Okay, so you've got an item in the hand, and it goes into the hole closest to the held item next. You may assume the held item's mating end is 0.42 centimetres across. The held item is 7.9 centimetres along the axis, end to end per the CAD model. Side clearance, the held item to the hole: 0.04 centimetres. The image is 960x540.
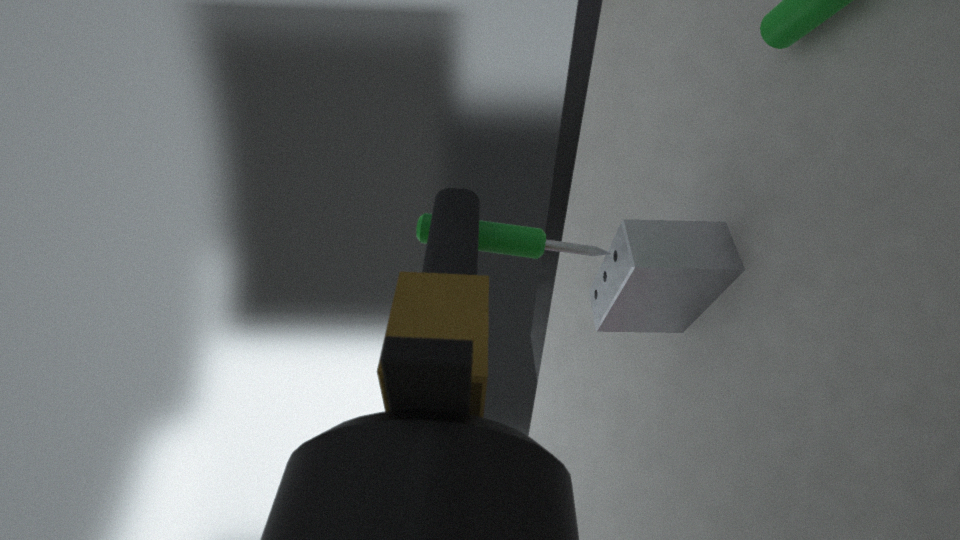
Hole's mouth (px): (615, 256)
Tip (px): (610, 253)
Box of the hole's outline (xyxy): [613, 250, 617, 262]
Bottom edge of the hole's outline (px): (615, 262)
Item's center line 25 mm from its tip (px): (549, 245)
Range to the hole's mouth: 18.5 cm
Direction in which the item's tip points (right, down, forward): [0.99, 0.14, -0.02]
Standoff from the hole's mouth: 2.5 mm
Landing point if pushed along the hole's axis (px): (616, 253)
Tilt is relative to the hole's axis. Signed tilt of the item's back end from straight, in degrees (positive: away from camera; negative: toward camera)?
+3°
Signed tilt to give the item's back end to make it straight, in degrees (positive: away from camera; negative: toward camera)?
-3°
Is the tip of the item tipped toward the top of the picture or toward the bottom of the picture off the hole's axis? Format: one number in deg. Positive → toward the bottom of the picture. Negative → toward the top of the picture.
7
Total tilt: 7°
